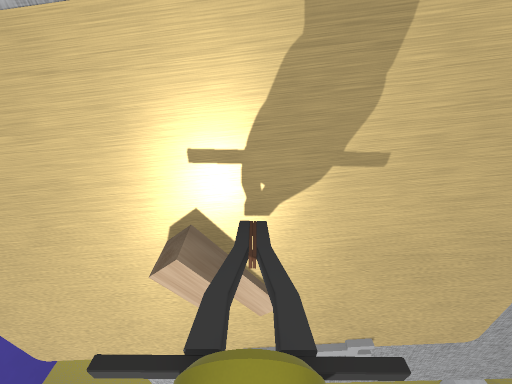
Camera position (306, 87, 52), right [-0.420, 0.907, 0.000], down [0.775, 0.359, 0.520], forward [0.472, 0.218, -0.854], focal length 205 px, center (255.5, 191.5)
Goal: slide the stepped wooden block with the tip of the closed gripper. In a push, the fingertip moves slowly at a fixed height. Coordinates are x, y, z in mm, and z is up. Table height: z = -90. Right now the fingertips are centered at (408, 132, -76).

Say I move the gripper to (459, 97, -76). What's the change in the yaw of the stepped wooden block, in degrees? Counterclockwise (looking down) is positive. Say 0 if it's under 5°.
20

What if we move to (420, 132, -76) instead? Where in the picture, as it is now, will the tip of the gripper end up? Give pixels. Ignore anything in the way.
(247, 236)

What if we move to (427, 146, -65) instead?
(258, 256)

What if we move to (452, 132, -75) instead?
(232, 260)

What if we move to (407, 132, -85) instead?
(253, 219)
